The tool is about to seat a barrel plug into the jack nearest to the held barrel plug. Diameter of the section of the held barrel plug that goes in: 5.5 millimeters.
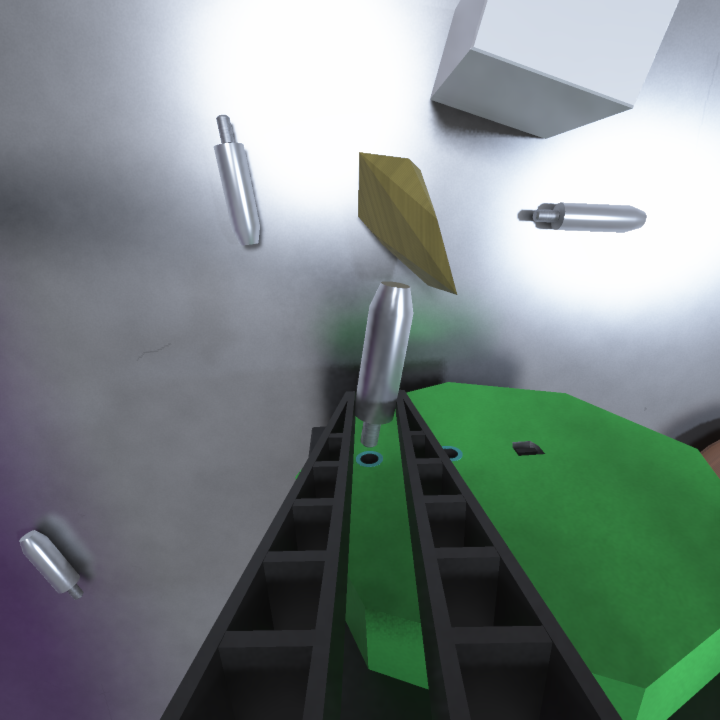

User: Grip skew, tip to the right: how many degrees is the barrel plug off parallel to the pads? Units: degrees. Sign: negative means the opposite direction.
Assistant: -10
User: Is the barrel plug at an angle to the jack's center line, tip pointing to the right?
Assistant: No
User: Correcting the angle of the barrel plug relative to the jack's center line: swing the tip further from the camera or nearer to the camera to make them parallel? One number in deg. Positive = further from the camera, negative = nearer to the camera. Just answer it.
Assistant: -1
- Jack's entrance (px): [369, 458]
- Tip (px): [368, 444]
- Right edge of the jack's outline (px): [378, 458]
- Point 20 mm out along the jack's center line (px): [367, 402]
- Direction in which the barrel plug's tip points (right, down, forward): [-0.14, 0.92, 0.36]
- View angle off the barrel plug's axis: 57°
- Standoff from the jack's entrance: 5.1 mm
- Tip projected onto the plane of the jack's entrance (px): [369, 457]
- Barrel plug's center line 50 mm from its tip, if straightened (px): [361, 286]
